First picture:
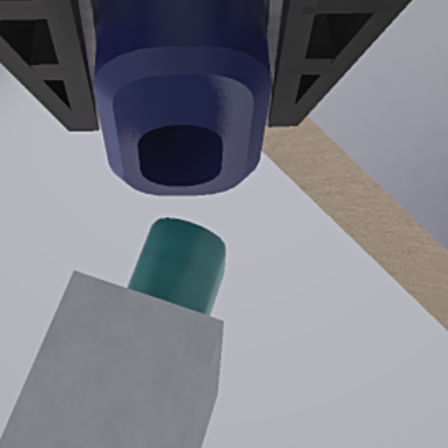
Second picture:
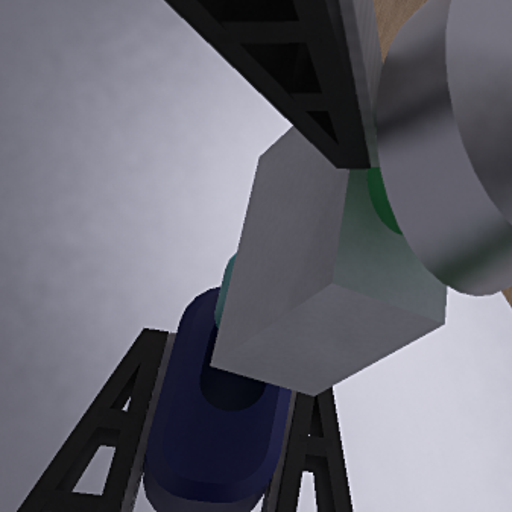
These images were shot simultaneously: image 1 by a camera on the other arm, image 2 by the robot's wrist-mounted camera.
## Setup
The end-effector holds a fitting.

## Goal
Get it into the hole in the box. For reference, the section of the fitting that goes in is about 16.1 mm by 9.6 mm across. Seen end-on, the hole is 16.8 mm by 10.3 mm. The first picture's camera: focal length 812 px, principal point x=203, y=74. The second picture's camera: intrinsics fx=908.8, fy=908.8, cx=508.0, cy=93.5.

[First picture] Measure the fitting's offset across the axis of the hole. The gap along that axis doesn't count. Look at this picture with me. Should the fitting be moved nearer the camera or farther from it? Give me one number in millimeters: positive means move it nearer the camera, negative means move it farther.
+6 mm
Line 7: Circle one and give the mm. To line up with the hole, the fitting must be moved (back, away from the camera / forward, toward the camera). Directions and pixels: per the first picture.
Forward, toward the camera, 6 mm
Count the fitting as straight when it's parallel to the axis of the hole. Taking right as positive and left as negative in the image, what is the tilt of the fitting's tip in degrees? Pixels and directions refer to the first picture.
20°
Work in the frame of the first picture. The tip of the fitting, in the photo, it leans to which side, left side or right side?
right
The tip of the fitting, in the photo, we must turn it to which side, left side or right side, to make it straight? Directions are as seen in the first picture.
left
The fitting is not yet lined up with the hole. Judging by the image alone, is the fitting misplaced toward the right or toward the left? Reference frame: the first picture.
Toward the right
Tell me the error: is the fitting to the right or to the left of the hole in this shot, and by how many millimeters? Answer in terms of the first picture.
To the right, 1 millimeter
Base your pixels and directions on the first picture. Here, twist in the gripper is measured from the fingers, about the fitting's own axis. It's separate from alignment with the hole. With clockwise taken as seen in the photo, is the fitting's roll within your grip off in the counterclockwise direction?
No
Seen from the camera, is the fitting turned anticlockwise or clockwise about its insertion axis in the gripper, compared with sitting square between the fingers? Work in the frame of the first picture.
Clockwise
